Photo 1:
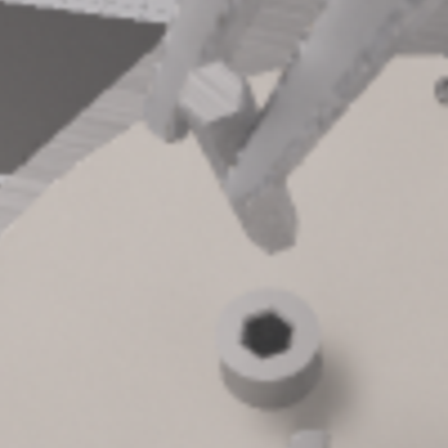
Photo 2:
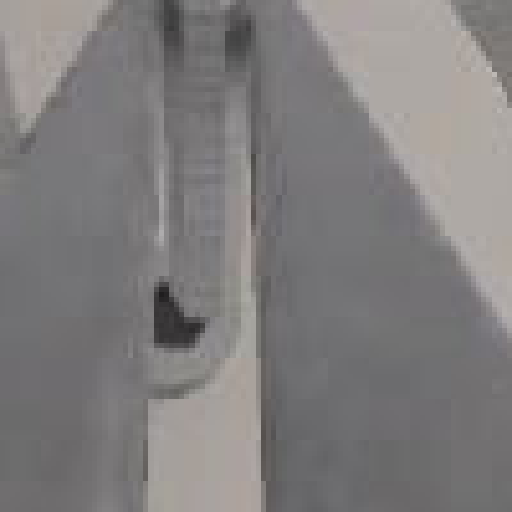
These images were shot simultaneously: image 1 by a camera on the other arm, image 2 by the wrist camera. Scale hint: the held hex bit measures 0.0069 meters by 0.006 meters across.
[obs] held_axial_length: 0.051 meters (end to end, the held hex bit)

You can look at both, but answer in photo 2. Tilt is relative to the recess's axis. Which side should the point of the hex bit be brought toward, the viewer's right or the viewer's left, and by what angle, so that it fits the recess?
The viewer's left, 8.6°
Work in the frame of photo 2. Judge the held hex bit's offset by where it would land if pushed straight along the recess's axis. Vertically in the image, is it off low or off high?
Low
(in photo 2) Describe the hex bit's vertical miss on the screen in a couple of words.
Too far down
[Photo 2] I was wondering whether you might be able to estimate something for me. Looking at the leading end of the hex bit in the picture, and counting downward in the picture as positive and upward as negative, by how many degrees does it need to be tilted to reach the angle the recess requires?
-16.0°
